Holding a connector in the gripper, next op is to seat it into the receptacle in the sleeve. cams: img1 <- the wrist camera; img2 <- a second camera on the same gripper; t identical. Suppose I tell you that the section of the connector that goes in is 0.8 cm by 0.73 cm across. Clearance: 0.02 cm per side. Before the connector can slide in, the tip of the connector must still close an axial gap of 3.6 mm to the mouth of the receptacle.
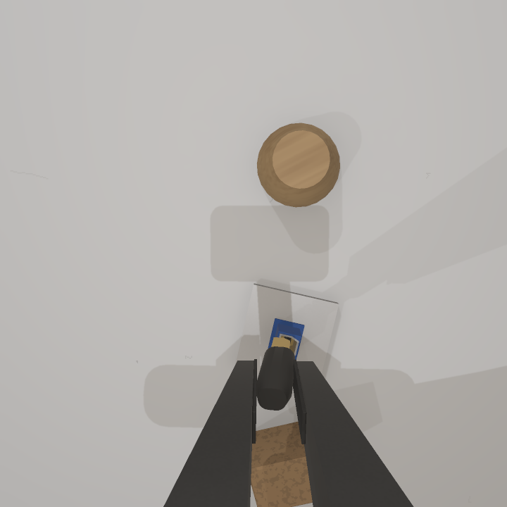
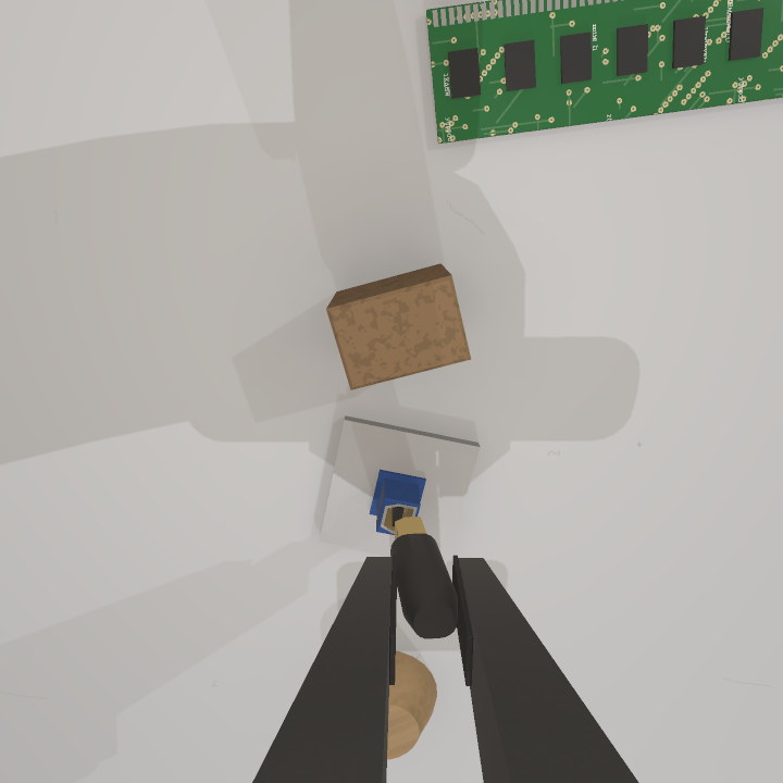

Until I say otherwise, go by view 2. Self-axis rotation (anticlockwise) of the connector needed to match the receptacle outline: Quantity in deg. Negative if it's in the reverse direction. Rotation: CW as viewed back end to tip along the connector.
-12
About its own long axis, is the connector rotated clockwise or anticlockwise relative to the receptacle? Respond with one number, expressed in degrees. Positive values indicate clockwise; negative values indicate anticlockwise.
-12
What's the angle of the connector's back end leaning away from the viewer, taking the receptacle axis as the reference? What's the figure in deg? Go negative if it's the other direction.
-5
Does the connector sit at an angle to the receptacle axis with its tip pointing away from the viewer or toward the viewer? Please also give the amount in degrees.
away, 5°
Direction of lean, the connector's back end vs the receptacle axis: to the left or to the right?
right
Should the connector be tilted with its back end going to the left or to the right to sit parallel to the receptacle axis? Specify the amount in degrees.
left, 6°
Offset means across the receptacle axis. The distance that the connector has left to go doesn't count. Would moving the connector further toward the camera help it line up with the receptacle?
Yes
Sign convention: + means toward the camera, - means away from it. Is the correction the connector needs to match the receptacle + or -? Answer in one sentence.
The correction is +.
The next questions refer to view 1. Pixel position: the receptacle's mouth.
(287, 346)
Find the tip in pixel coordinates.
(281, 346)
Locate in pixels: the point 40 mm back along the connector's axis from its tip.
(272, 394)
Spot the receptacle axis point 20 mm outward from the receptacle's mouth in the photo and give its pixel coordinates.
(289, 362)
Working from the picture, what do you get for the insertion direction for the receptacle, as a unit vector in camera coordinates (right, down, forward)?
[0.05, -0.08, 1.00]
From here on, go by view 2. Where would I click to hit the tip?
(407, 529)
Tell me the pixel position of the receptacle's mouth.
(398, 519)
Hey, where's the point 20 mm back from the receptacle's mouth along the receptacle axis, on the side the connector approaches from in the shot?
(399, 559)
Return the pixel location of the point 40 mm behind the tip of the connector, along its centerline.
(433, 614)
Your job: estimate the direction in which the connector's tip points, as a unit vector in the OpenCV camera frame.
[-0.11, -0.23, 0.97]
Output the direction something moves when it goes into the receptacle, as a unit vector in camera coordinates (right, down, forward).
[-0.01, -0.31, 0.95]
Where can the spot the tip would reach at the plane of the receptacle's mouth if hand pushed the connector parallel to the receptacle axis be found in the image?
(407, 522)
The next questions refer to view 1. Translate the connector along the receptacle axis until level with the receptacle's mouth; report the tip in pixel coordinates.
(281, 343)
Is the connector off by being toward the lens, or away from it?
Toward the lens, 1.5 mm.
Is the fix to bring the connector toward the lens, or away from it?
Away from the lens, 1.5 mm.
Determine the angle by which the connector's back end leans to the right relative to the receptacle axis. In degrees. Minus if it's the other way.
-7
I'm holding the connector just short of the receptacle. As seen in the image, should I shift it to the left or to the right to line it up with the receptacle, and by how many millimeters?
To the right, 2.4 mm
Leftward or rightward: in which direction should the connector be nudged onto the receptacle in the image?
Rightward
